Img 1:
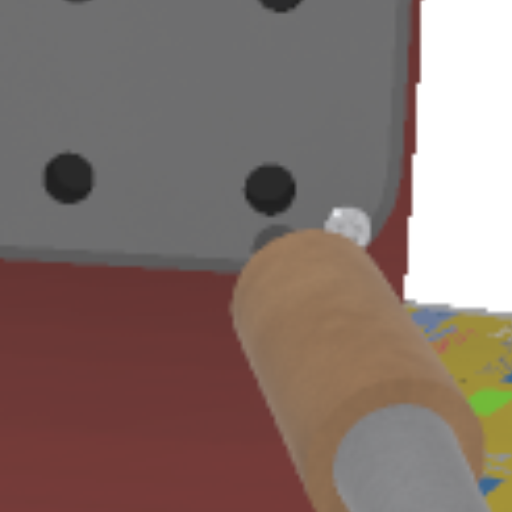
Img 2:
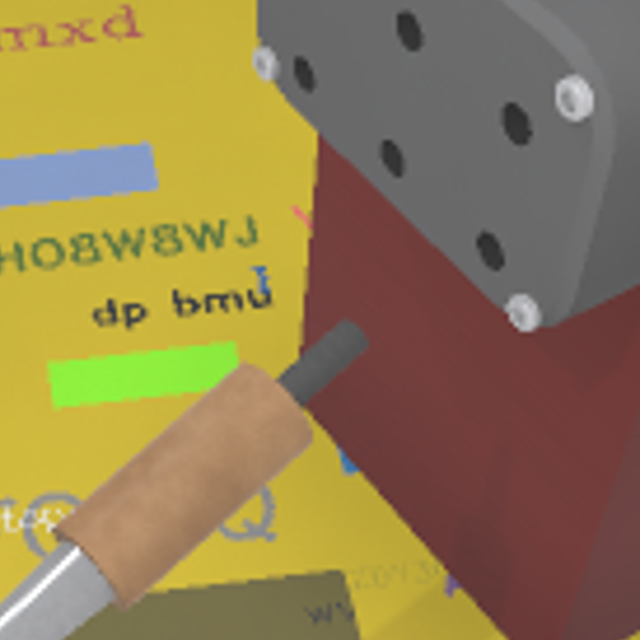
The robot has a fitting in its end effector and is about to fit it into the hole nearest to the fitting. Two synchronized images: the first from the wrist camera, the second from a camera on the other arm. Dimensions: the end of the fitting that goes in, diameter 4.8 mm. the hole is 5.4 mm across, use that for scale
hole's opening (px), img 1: [270, 189]
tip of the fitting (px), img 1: [276, 247]
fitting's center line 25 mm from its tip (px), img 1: [334, 351]
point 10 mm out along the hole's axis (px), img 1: [272, 200]
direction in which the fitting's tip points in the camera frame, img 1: [0.01, -0.31, 0.95]
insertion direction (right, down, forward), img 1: [0.19, -0.10, 0.98]
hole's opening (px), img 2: [490, 251]
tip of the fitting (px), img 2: [355, 333]
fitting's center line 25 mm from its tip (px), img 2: [213, 459]
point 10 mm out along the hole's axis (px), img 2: [427, 281]
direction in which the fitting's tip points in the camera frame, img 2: [0.74, -0.64, 0.21]
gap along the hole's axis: 21.0 mm
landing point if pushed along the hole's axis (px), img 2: [488, 270]
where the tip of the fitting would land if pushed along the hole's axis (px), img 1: [271, 220]
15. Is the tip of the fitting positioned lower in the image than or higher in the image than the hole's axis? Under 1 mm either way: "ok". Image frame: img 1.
lower
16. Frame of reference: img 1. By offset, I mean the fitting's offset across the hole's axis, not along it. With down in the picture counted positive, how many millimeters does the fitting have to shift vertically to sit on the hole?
-3.2 mm
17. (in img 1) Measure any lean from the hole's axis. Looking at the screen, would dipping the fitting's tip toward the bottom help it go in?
Yes
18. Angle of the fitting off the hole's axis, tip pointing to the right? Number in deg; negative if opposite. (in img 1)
-10
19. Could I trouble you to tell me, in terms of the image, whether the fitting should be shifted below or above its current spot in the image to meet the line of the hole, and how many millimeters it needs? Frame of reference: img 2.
Above, 2.1 mm
